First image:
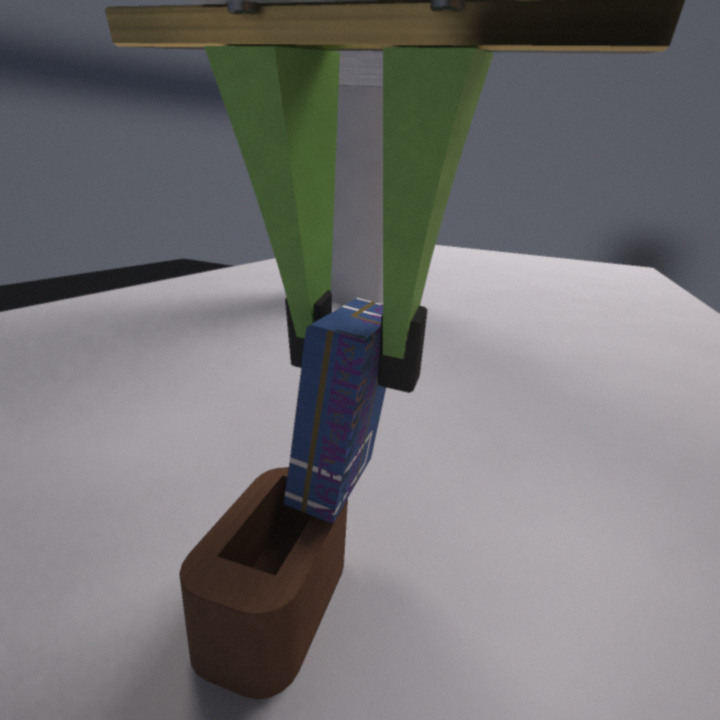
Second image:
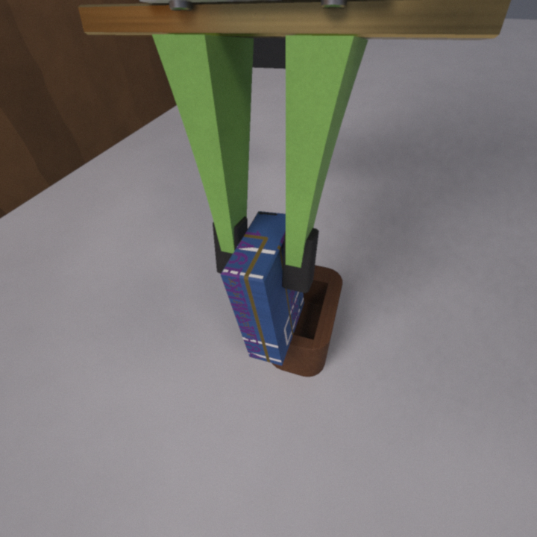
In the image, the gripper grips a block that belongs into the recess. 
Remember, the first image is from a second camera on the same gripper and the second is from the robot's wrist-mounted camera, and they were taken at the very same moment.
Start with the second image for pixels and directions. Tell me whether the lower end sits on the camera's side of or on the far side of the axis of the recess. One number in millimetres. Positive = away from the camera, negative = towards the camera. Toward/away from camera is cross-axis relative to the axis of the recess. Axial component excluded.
-15.4
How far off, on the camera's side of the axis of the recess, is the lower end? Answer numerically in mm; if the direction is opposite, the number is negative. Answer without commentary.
+15.4
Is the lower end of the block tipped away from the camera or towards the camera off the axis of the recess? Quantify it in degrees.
towards, 1°
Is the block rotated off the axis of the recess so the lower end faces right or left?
right
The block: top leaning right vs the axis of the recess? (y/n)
no
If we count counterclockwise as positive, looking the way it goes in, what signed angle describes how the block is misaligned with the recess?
-2°
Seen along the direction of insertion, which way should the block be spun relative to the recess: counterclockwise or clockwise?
It should be spun counterclockwise.
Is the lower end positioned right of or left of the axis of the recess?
left
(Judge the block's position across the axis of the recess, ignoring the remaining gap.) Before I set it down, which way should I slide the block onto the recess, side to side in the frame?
Right
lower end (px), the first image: (331, 480)
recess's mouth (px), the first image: (279, 518)
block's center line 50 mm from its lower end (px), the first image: (359, 324)
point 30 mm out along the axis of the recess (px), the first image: (278, 420)
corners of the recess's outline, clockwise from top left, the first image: (282, 475), (329, 487), (275, 575), (216, 556)
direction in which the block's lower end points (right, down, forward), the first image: [-0.17, 0.91, 0.39]
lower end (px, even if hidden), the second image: (278, 329)
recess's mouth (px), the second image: (305, 305)
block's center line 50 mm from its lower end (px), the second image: (261, 246)
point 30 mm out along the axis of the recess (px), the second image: (309, 262)
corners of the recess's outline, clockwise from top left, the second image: (298, 276), (328, 283), (313, 340), (279, 330)
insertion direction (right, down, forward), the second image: [0.03, 0.68, 0.74]
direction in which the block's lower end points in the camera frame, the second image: [0.13, 0.69, 0.71]
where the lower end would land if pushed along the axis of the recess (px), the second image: (278, 332)
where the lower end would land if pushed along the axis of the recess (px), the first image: (331, 486)
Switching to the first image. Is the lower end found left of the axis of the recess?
no
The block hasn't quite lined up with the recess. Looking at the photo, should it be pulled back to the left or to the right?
It should be pulled back to the left.
